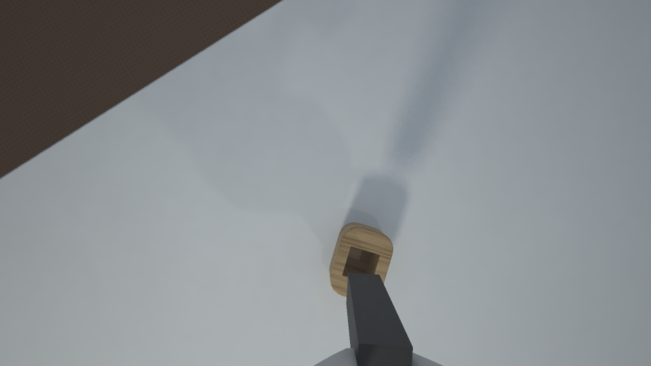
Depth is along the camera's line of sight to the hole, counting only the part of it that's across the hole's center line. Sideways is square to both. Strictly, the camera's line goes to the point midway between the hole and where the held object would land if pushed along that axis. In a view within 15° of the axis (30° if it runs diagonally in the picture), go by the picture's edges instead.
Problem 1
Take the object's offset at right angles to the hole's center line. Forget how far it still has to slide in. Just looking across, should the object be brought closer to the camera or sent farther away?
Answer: closer

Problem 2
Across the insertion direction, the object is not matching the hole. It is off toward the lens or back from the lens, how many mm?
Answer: Back from the lens, 4.6 mm.

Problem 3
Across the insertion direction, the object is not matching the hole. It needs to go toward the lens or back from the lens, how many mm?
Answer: Toward the lens, 4.6 mm.

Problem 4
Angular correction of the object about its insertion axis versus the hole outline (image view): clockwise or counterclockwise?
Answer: clockwise

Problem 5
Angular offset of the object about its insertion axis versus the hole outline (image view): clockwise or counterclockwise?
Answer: counterclockwise

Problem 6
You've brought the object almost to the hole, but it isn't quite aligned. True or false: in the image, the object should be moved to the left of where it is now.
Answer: False

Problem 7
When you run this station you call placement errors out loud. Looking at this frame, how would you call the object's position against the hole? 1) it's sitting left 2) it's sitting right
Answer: 1

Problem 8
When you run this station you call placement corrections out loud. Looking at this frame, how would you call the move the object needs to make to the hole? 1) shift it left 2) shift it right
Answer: 2

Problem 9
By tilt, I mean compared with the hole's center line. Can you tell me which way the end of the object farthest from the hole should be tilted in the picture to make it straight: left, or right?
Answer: Right

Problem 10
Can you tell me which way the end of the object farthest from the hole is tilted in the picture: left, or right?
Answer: Left

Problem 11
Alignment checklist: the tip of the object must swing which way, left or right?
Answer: left
